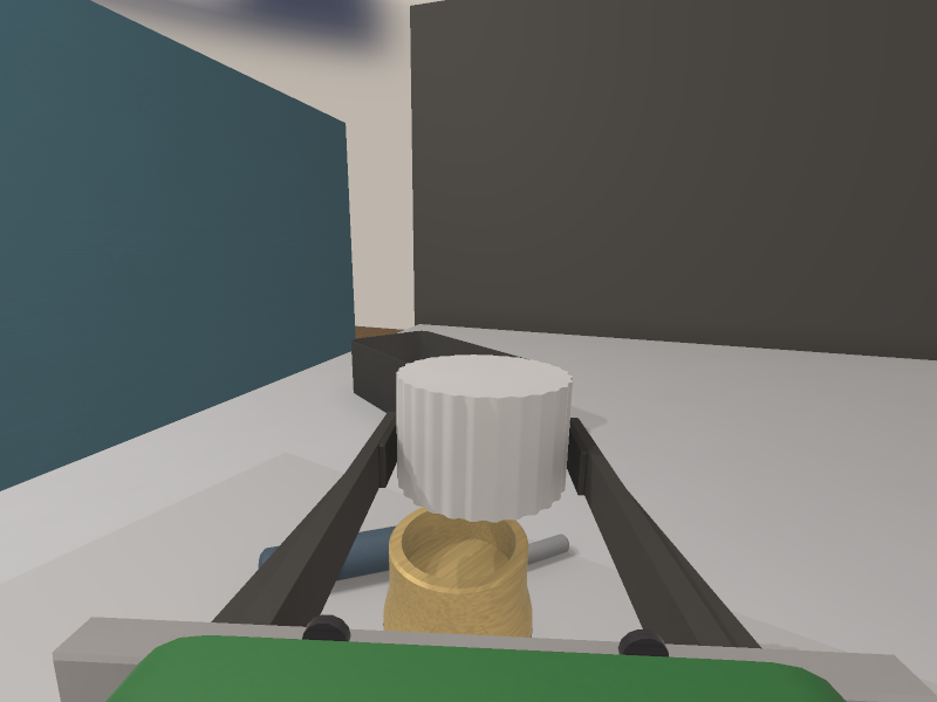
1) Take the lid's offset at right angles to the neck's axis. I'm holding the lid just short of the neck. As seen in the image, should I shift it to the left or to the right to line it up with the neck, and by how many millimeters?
To the left, 6.5 mm
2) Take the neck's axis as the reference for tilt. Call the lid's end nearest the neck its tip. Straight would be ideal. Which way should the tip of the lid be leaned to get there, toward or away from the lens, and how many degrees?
Away from the lens, 2°
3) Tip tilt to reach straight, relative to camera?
2° away from the camera.
